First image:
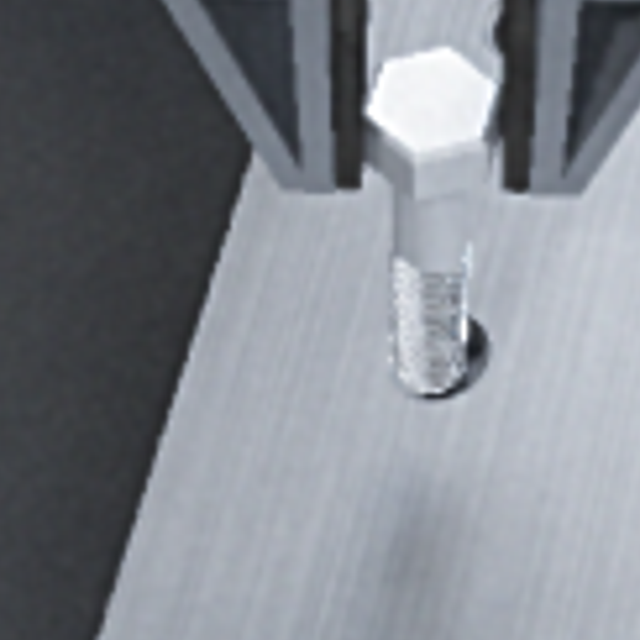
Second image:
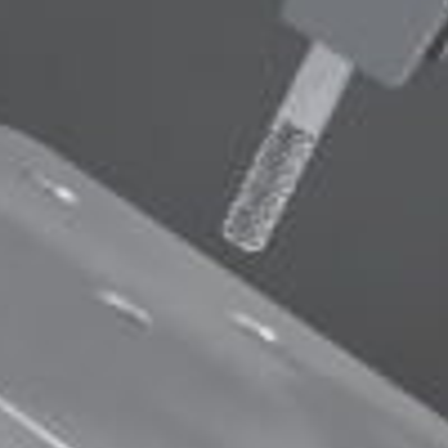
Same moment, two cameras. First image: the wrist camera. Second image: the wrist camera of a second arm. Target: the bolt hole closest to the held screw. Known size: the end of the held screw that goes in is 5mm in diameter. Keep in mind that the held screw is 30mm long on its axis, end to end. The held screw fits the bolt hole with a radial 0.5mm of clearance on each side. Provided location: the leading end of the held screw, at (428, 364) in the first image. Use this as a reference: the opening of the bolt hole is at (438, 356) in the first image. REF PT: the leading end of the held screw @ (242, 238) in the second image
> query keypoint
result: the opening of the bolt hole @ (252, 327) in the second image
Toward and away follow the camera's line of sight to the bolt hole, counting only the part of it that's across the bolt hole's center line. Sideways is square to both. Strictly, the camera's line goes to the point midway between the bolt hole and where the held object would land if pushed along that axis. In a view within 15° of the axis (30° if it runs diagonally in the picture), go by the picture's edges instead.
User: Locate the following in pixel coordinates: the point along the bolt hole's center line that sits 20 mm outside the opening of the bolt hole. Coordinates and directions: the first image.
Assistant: (358, 204)
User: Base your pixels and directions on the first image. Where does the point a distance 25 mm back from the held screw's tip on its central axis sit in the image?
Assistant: (431, 147)
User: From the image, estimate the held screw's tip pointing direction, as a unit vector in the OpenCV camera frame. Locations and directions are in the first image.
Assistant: [-0.01, 0.63, 0.78]
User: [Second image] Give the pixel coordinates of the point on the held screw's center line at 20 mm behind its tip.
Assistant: (321, 79)
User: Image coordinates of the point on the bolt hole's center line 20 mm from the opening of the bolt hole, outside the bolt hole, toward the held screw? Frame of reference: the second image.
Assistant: (343, 167)
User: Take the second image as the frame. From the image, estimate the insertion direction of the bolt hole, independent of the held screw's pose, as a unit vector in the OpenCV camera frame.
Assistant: [-0.50, 0.83, 0.25]
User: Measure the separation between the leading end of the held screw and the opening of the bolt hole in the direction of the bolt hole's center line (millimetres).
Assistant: 8 mm
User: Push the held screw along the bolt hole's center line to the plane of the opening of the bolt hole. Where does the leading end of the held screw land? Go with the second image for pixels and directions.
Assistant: (206, 301)
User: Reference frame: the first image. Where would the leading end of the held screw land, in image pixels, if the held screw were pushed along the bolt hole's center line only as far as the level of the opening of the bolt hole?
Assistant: (458, 420)
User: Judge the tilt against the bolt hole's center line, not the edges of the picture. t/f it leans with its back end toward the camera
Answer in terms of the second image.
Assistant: true
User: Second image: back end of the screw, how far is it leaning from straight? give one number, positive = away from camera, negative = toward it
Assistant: -15.7°
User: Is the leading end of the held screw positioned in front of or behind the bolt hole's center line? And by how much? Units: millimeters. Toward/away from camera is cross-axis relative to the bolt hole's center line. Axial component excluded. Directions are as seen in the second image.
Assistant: 0 mm
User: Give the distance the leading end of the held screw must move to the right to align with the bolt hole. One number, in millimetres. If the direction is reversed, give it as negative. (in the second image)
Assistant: +6
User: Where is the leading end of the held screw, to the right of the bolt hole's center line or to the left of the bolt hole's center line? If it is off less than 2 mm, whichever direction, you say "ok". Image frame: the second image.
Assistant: left
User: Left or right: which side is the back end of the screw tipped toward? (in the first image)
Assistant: Right
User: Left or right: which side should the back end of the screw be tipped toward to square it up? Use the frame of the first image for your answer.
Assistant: Left
